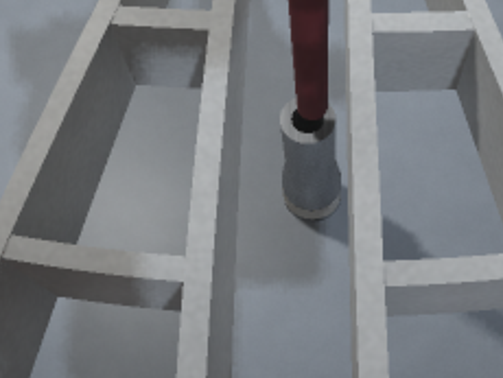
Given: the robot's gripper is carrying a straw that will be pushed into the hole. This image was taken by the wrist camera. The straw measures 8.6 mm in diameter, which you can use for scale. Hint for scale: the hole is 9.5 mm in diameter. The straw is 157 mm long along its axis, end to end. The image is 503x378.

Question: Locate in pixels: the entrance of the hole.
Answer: (307, 119)
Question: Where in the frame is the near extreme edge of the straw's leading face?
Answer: (313, 120)
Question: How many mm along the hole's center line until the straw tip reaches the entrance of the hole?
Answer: 10.3 mm
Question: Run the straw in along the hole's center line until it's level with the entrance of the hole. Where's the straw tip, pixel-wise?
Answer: (313, 121)
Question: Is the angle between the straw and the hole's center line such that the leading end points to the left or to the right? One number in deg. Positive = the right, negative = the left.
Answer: 0
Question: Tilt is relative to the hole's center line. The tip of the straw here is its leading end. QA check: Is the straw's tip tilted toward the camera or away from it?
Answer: The tip is tilted 5° away from the camera.
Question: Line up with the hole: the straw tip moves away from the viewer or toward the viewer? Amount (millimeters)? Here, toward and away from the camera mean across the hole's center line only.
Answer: 1.0 mm away
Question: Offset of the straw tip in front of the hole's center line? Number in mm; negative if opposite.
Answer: 1.0
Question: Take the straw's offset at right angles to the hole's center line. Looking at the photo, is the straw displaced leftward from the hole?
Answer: No
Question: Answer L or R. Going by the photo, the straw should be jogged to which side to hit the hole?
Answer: L
